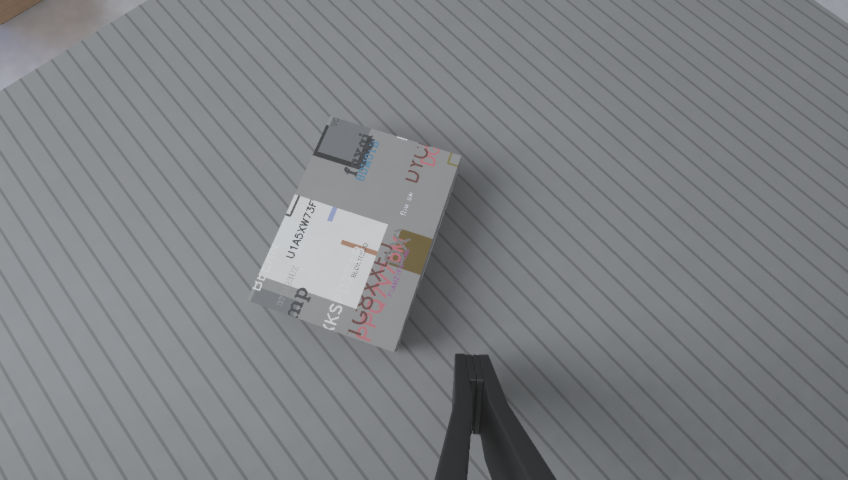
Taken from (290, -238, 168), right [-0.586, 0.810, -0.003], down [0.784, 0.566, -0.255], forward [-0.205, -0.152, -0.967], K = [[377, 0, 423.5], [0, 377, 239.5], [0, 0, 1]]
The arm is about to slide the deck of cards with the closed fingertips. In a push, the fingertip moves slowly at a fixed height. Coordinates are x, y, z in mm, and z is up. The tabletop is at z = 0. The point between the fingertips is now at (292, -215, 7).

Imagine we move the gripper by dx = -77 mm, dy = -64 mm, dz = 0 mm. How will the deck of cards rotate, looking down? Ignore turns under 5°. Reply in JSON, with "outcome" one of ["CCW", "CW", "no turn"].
{"outcome": "CCW"}
